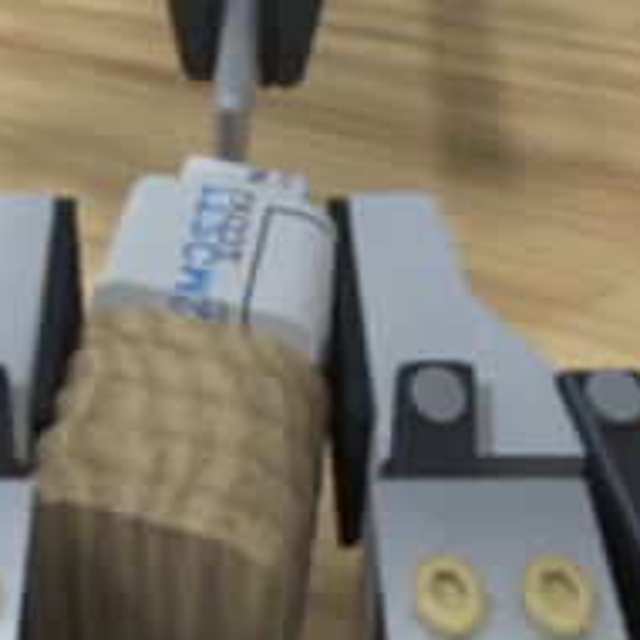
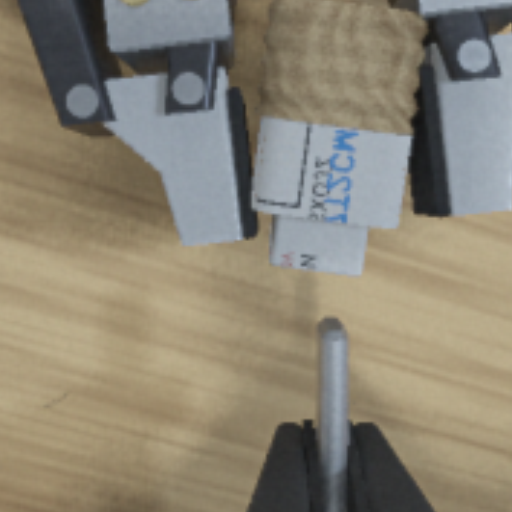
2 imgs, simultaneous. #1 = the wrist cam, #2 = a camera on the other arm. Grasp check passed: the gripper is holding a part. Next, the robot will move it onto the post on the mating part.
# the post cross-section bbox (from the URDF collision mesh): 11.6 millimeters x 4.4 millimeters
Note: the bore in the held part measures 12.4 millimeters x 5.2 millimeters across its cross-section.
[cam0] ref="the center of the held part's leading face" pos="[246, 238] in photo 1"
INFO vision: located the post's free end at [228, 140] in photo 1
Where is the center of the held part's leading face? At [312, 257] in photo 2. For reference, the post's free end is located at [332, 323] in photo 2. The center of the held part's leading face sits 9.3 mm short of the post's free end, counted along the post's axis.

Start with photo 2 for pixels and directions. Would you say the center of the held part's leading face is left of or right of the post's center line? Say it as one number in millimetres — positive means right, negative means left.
-3.3
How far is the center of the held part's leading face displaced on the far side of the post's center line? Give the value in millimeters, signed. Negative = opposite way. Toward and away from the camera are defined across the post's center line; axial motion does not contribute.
4.6
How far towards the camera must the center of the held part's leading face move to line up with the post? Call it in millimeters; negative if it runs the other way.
4.6
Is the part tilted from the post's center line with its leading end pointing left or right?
Left
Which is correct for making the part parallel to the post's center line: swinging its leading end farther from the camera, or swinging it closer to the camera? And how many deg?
Closer, 1 deg
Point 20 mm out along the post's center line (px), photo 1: [210, 286]
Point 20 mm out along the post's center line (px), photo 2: [333, 193]
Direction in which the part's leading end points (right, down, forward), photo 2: [-0.13, 0.98, 0.12]
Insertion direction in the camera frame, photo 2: [0.00, 1.00, 0.09]
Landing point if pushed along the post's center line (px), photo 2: [311, 315]
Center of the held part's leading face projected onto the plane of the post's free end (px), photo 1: [252, 173]
